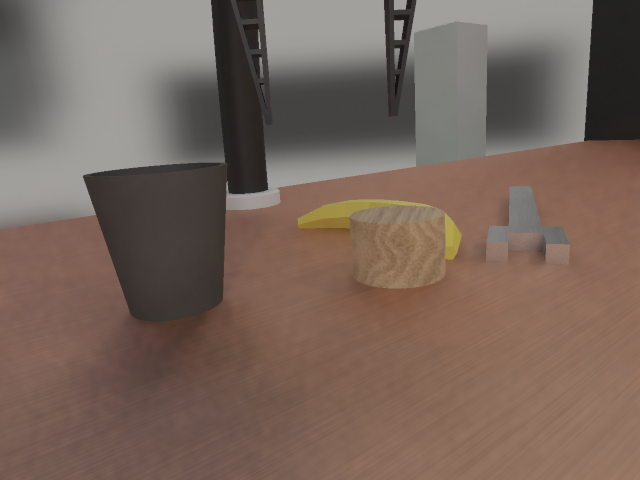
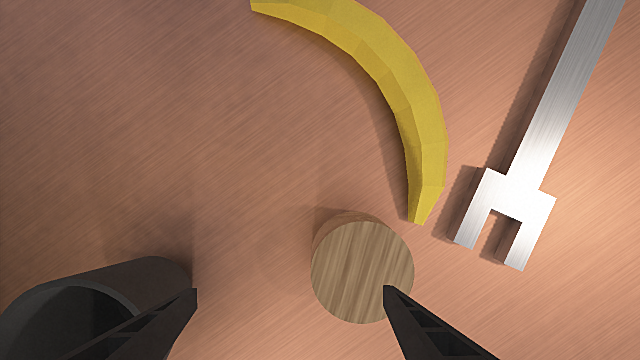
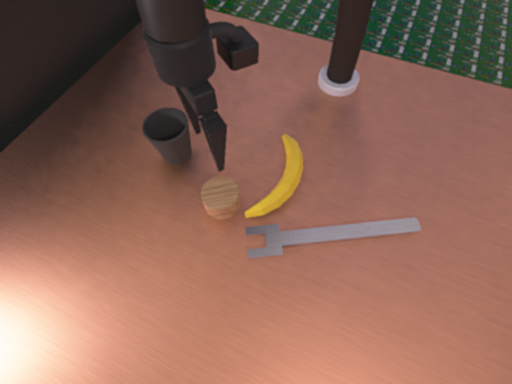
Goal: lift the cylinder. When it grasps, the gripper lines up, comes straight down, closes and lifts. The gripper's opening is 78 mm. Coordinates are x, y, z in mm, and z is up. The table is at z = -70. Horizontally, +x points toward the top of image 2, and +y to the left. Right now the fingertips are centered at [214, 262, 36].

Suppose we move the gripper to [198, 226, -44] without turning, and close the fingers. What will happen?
It's held firmly, and lifts cleanly.
